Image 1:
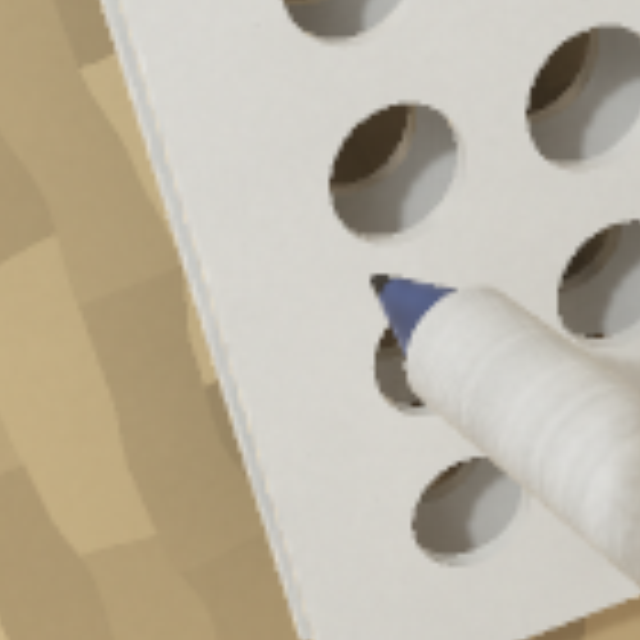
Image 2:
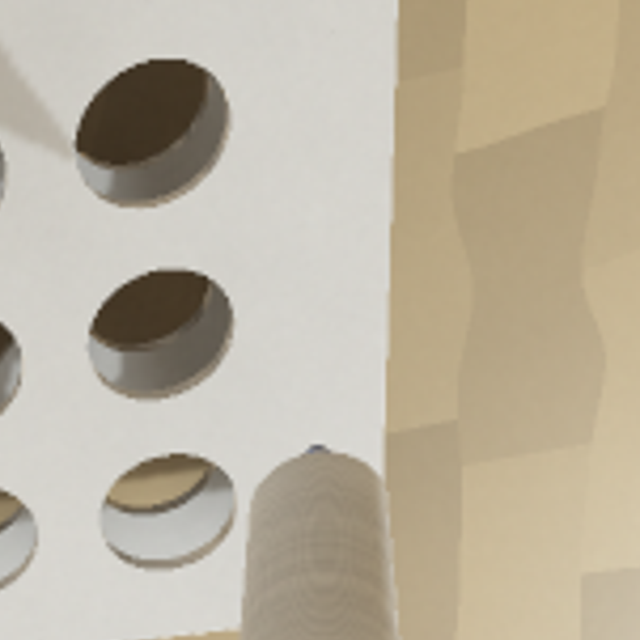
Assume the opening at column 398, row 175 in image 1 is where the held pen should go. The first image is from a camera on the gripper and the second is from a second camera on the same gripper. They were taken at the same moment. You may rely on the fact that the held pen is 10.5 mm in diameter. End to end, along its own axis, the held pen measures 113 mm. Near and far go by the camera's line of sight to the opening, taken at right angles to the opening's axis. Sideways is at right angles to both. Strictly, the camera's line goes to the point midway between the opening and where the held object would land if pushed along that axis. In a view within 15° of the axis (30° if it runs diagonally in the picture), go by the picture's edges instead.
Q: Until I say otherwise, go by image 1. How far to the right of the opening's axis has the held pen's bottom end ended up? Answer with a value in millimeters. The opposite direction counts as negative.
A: -11.1
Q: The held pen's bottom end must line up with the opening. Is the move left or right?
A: Right
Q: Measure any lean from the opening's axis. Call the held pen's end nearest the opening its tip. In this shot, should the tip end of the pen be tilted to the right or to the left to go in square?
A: It should be tilted to the right.
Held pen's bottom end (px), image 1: (375, 279)
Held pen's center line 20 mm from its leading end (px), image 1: (496, 374)
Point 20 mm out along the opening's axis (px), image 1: (469, 250)
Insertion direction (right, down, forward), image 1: [-0.21, -0.59, 0.78]
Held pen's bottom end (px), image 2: (316, 449)
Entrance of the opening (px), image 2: (160, 335)
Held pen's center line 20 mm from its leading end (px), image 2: (317, 532)
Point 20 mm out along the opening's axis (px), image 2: (184, 404)
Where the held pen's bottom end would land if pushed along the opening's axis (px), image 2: (268, 352)
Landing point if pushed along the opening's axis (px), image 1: (291, 176)
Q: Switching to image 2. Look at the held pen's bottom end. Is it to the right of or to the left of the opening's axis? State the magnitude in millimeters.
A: 8.6 mm right
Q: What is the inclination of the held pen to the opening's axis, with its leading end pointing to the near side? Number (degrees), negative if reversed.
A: -6
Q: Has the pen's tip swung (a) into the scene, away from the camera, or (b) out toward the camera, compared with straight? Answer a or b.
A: a
